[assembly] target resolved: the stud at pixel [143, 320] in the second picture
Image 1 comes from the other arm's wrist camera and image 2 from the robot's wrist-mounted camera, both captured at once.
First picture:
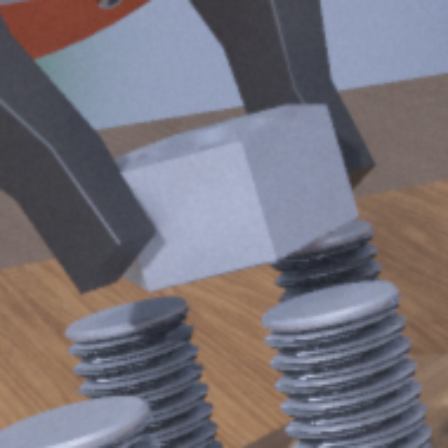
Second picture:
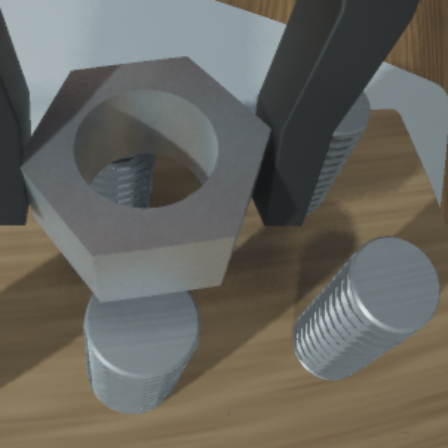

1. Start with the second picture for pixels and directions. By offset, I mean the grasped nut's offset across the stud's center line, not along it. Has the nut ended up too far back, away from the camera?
Yes

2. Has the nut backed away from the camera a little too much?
Yes

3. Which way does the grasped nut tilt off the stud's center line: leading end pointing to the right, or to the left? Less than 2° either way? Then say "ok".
Right

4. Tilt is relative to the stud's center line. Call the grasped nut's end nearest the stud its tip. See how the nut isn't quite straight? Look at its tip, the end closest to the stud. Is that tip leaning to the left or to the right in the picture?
Right

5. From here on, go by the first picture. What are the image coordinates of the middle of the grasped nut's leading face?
[238, 248]

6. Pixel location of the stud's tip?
[328, 300]

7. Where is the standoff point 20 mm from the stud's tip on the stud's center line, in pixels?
[295, 159]

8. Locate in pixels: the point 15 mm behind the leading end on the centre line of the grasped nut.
[209, 150]

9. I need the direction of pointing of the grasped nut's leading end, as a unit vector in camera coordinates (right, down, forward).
[0.28, 0.95, 0.11]

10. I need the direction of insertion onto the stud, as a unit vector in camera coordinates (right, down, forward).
[0.23, 0.97, 0.07]

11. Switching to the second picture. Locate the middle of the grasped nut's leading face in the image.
[146, 204]

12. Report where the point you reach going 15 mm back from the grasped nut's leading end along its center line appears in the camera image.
[145, 152]

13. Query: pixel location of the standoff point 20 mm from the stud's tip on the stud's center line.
[153, 274]

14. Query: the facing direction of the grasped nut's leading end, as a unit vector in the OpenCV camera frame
[0.09, 0.53, 0.84]

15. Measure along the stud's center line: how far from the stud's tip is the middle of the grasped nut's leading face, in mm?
7.9 mm

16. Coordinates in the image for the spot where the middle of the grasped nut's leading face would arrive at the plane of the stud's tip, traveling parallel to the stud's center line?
[143, 226]

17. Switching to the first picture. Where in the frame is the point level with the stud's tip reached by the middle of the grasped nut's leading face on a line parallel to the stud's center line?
[251, 300]
